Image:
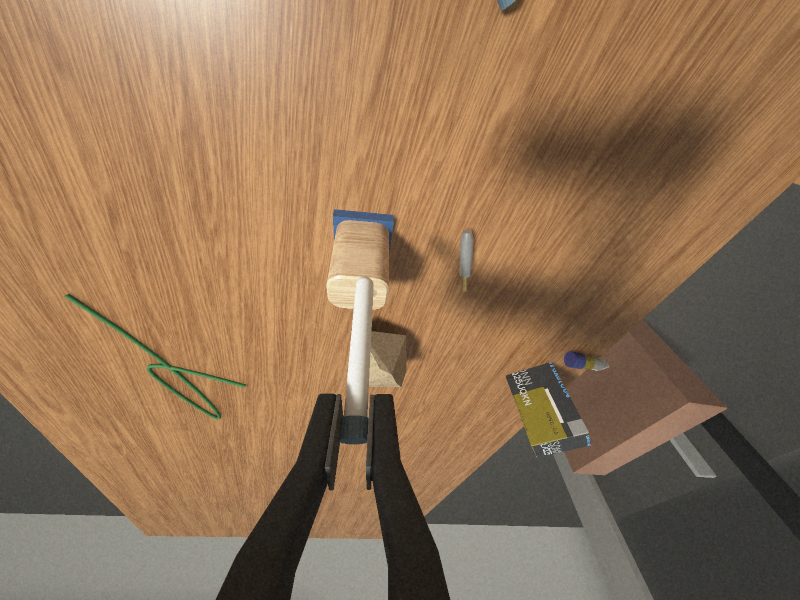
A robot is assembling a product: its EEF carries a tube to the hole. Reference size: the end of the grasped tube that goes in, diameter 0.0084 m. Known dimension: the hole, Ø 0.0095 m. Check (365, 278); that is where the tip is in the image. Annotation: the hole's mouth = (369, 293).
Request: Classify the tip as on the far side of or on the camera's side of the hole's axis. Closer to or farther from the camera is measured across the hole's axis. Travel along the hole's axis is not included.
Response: Camera's side
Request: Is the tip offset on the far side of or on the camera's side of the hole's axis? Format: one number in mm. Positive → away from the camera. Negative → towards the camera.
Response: -39.6
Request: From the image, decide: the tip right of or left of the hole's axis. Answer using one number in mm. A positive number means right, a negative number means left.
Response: -3.1
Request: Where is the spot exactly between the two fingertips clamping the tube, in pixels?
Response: (356, 406)
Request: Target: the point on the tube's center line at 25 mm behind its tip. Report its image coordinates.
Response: (362, 322)
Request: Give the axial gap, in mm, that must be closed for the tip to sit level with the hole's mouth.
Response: 23.3 mm
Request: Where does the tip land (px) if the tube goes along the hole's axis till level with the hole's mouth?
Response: (367, 246)
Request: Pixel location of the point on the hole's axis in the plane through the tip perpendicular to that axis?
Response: (368, 324)
